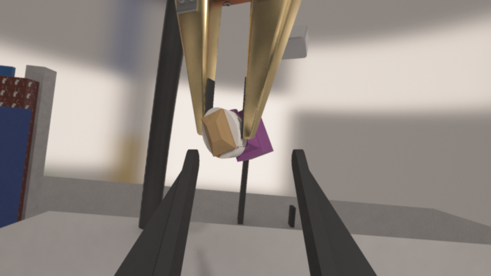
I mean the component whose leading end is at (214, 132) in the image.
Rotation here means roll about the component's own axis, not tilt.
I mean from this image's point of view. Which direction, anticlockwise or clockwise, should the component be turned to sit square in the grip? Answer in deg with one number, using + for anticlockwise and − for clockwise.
-25.3
